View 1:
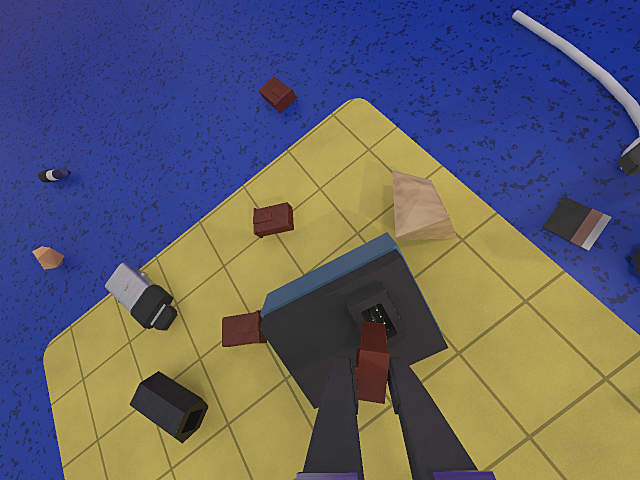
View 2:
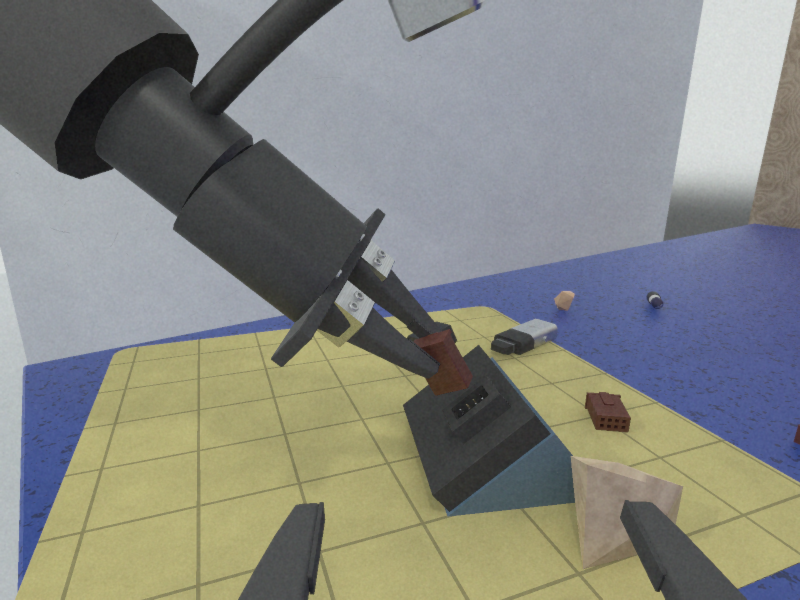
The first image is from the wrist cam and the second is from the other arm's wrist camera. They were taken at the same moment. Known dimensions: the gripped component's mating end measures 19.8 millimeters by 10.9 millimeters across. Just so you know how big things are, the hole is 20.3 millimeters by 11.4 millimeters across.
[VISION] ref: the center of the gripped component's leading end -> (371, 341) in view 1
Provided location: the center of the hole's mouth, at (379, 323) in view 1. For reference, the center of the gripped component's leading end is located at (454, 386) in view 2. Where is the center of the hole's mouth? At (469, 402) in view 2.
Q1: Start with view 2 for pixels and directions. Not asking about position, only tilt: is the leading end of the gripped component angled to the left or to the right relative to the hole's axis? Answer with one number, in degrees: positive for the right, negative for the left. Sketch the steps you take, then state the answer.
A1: Leading end at (454, 386)
20 mm back along its center line: (436, 354)
If it were straight, that would be at (430, 359)
The difference has a component of 7.5 px to the right
At about 2.0 px/mm, that's 7.5 / 2.0 = 3.8 mm
Its tail end leans asin(3.8 / 20) = 11° that way, so its leading end points to the left
Answer: -11

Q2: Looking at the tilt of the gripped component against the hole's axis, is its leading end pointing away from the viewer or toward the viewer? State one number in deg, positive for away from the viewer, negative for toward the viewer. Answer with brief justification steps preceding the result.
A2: Leading end at (454, 386)
20 mm back along its center line: (436, 354)
If it were straight, that would be at (430, 359)
The difference has a component of 1.1 px away from the viewer
At about 0.91 px/mm, that's 1.1 / 0.91 = 1.2 mm
Its tail end leans asin(1.2 / 20) = 3° that way, so its leading end points toward the viewer
Answer: -3

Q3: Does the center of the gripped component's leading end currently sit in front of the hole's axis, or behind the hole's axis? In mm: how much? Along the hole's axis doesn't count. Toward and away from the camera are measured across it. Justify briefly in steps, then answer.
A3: View 2: leading end at (454, 386), hole at (469, 402)
View 1: leading end at (371, 341), hole at (379, 323)
Let g be the gap along the axis, d the offset away from view 2's camera, and s the offset to the right in view 2
s ≈ -0.6 mm
In view 2 it looks 11.1 mm out along the axis: 0.84 g + 0.55 d = 11.1
In view 1 it looks -6.3 mm across the axis (right is positive): -0.96 d - 0.26 s = -6.3
Solving: g = 8.8 mm, d = 6.7 mm
Answer: 6.7 mm behind

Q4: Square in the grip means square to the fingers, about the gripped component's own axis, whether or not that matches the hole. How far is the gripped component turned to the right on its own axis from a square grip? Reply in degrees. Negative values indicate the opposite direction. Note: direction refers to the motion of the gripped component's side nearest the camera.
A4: -4

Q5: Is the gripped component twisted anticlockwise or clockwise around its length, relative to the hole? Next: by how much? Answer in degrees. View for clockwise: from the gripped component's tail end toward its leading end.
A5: 32° clockwise

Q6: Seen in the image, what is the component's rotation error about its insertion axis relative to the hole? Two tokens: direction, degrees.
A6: clockwise 32
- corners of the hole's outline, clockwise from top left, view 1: (360, 312), (380, 302), (398, 334), (378, 343)
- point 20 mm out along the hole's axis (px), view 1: (387, 348)
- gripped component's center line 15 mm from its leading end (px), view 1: (372, 358)
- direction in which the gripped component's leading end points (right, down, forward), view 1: [0.15, -0.14, 0.98]
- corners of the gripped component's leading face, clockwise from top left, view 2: (440, 383), (473, 375), (468, 388), (434, 396)
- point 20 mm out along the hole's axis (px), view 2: (446, 375)
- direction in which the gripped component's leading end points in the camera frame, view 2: [0.48, 0.84, 0.26]
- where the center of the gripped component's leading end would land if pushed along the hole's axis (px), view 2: (463, 397)
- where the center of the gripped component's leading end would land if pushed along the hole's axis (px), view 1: (368, 330)

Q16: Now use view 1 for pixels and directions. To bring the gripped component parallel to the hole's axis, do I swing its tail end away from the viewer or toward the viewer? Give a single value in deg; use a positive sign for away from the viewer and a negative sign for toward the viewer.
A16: 9
